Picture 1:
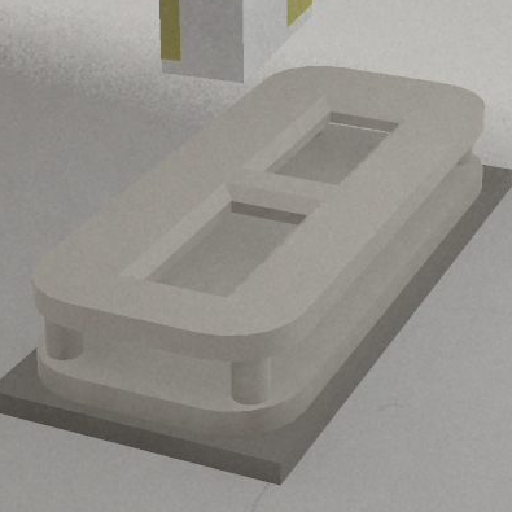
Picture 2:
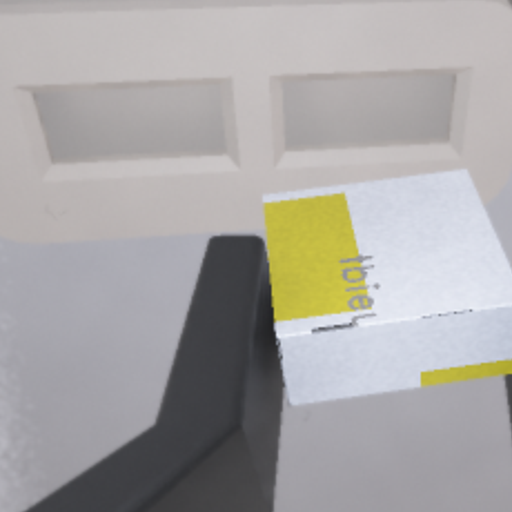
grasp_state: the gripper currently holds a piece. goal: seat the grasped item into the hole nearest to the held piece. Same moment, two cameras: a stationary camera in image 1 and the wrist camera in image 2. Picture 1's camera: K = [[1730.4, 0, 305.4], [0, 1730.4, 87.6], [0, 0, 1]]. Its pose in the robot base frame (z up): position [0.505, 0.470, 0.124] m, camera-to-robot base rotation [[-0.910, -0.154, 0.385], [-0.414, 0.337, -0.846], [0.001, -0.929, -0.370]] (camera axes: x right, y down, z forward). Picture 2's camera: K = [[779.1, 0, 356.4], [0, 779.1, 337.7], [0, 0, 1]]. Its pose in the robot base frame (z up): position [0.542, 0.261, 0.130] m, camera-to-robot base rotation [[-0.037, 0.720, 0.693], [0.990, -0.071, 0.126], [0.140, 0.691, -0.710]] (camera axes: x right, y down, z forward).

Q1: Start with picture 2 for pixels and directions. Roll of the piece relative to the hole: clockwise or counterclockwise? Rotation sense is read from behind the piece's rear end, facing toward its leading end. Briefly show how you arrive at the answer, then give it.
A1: Across its leading end, its midline runs from [268, 229] to [464, 204]
Matched to the hole, that would run from [267, 223] to [463, 210]
So it's rolled about 5° counterclockwise
Final answer: Counterclockwise

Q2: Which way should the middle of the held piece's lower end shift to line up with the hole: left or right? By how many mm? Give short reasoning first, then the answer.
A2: Leading end at [367, 216], hole at [370, 119]
Gap along the axis ≈ 26.5 mm
Pushed straight in, it lands at [342, 119]
Its miss has a component of 27.6 px left
Scale that way ≈ 6.3 px/mm
Offset = 27.6 / 6.3 = 4.4 mm
Final answer: 4.4 mm right

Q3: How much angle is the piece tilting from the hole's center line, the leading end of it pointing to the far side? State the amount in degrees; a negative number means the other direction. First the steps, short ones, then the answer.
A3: If it were straight, the piece would be seen about 36° from end-on
It's seen about 36° from end-on
Its rear end leans 36 - 36 = 0°
Final answer: 0

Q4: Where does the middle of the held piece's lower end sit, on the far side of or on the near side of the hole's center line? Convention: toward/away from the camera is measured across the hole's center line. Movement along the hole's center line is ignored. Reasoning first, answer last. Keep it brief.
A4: Picture 2: leading end at [367, 216], hole at [370, 119]
Picture 1: leading end at [240, 44], hole at [227, 236]
Let g be the gap along the axis, d the offset away from picture 2's camera, and s the offset to the right in picture 2
s ≈ -4.4 mm
In picture 2 it looks 11.9 mm out along the axis: 0.5 g + 0.87 d + 0.03 s = 11.9
In picture 1 it looks 25.5 mm out along the axis: 0.89 g + 0.08 d - 0.44 s = 25.5
Solving: g = 26.6 mm, d = -1.5 mm
Final answer: Near side

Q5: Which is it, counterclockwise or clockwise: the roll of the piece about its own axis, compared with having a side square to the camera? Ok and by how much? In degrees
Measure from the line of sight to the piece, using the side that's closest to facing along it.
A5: 9° clockwise
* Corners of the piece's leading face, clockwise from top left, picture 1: [161, 73], [237, 8], [312, 17], [243, 83]
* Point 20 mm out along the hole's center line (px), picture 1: [224, 101]
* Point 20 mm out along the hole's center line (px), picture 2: [392, 189]
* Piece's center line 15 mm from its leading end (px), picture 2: [385, 288]
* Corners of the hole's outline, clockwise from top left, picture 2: [282, 87], [459, 79], [451, 148], [285, 157]
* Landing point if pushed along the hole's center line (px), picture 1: [242, 222]
